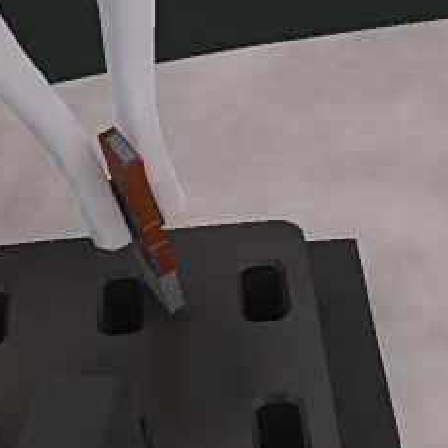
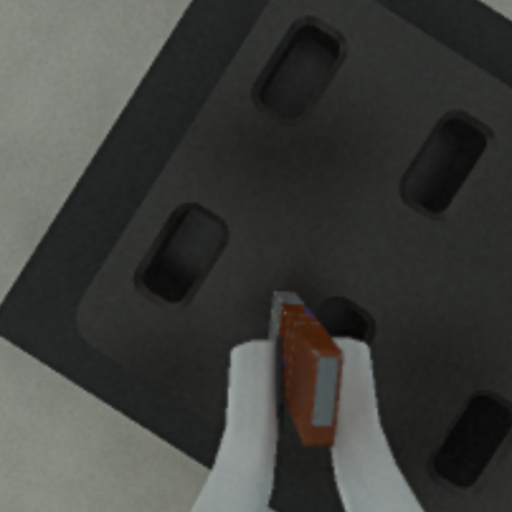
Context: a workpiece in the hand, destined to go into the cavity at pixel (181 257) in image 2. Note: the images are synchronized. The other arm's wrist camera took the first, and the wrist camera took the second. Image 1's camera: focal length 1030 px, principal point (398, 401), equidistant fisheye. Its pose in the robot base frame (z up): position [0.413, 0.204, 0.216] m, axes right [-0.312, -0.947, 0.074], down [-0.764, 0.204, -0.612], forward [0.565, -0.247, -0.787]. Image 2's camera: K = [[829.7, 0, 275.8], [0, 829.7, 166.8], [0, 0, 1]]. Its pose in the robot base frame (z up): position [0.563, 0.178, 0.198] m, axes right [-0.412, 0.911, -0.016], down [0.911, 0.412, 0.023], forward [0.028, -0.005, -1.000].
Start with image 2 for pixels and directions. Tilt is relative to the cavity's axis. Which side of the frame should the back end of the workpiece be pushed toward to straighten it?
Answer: Left
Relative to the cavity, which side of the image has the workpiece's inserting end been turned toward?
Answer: Left
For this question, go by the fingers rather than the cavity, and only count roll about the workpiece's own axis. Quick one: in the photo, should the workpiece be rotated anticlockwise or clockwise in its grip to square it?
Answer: It should be rotated anticlockwise in its grip.
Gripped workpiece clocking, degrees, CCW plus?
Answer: -8°
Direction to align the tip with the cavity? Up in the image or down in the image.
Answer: Up
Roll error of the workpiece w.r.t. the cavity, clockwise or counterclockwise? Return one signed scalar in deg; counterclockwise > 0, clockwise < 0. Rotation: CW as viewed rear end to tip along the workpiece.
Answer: 26
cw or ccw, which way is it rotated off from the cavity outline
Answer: ccw
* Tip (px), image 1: (165, 293)
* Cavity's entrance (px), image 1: (262, 288)
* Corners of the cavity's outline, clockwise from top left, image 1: (239, 263), (278, 260), (286, 315), (245, 318)
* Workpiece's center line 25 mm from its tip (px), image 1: (144, 227)
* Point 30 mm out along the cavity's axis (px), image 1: (259, 200)
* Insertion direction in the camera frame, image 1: [-0.07, 0.61, 0.79]
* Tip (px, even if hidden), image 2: (280, 324)
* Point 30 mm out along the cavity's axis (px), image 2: (158, 280)
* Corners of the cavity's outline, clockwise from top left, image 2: (185, 204), (227, 230), (176, 310), (135, 283)
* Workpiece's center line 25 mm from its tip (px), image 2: (297, 354)
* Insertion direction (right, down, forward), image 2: [0.02, -0.02, 1.00]
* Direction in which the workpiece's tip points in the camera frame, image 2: [-0.12, -0.02, 0.99]
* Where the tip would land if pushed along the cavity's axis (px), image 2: (280, 324)
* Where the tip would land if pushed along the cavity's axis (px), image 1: (165, 295)
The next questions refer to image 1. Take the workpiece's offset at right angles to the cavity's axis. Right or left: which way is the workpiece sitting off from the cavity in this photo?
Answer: left
